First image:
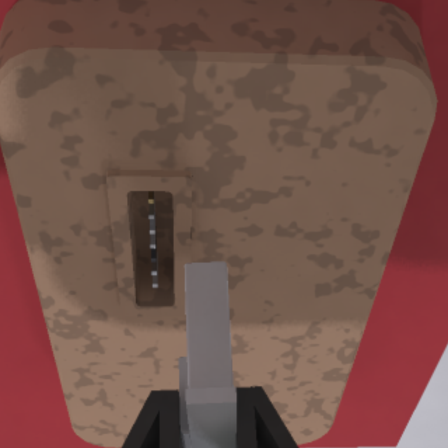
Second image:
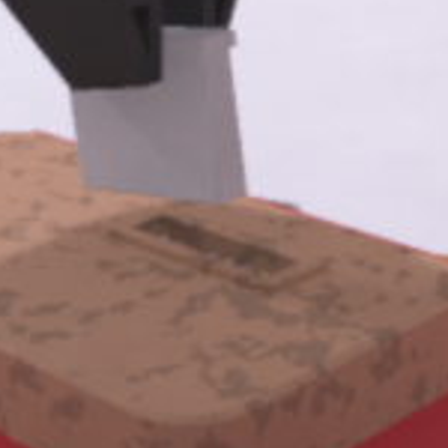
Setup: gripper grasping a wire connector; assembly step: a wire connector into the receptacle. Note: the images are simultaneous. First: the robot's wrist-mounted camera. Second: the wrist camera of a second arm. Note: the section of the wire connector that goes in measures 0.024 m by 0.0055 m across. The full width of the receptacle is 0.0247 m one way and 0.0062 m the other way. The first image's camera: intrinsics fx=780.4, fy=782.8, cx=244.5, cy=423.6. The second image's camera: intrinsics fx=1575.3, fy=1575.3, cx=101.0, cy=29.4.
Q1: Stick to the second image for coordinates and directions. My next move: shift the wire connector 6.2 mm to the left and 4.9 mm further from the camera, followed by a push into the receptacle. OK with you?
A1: Not yet. That move goes the wrong way. Swing the wire connector's back end 5.6° to the right and 4.7° nearer to the camera, pivoting on its leading end. Turn it 3.3° clockwise, as seen from its back end. Move the wire connector 6.2 mm to the right and 4.9 mm further from the camera. Then slide it straight in.
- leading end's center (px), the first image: (208, 308)
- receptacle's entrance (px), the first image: (152, 254)
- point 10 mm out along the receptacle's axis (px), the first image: (152, 308)
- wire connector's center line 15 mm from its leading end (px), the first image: (212, 404)
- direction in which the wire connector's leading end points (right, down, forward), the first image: [-0.05, -0.93, 0.38]
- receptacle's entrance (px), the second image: (212, 243)
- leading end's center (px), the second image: (162, 190)
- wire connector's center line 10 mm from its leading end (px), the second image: (152, 113)
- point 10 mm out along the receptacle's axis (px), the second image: (210, 170)
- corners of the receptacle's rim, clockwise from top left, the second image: (130, 227), (163, 214), (300, 261), (267, 276)
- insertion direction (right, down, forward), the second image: [0.04, 0.97, 0.25]
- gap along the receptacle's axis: 9.3 mm
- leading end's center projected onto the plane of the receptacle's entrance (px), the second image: (165, 259)
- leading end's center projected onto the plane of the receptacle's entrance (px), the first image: (206, 258)
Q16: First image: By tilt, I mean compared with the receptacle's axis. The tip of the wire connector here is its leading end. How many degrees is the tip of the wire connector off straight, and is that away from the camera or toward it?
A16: 7.3°, toward the camera
